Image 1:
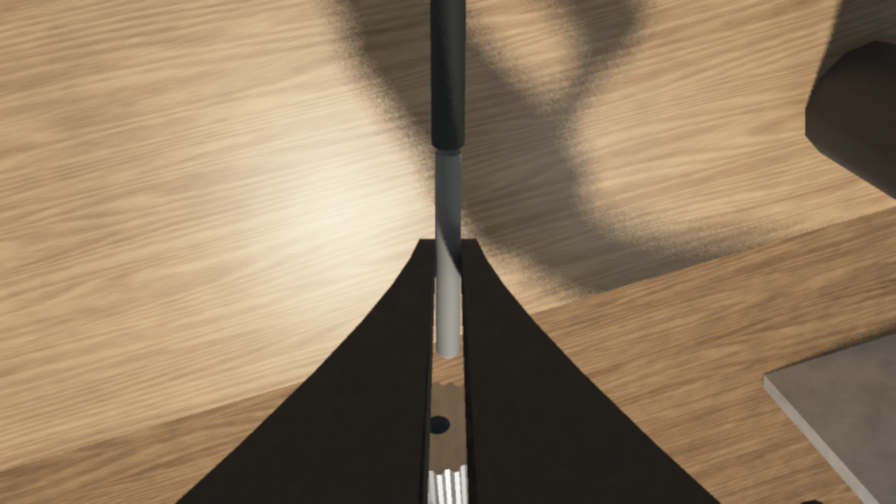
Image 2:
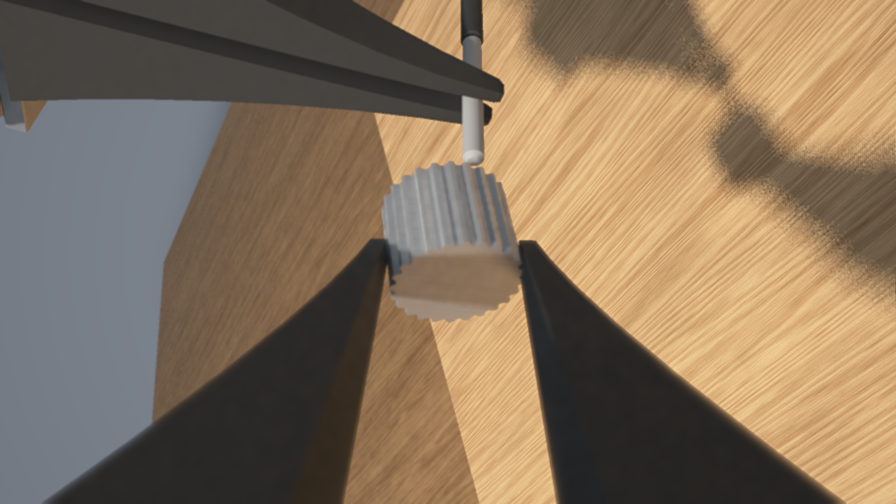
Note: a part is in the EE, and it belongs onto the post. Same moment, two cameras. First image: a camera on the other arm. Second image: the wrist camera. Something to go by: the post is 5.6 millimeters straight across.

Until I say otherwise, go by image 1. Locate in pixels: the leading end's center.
[437, 424]
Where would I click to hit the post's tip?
[447, 354]
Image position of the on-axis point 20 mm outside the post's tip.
[447, 424]
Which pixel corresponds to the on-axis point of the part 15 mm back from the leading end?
[441, 468]
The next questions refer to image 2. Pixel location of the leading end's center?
[444, 206]
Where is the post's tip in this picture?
[473, 161]
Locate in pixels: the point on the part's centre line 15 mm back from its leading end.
[452, 255]
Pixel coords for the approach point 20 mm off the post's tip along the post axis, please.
[474, 222]
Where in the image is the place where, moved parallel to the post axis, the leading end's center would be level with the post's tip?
[445, 161]
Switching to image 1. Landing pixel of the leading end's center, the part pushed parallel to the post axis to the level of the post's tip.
[437, 370]
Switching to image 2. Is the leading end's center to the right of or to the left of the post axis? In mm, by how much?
7 mm left
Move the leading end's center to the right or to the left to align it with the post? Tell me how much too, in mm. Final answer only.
7 mm right
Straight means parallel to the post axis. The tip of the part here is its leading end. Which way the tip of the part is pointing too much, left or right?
It points too much to the left.
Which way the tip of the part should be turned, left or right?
It should be turned to the right.
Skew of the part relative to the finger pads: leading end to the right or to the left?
left
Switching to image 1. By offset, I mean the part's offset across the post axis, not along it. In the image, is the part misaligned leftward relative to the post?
Yes
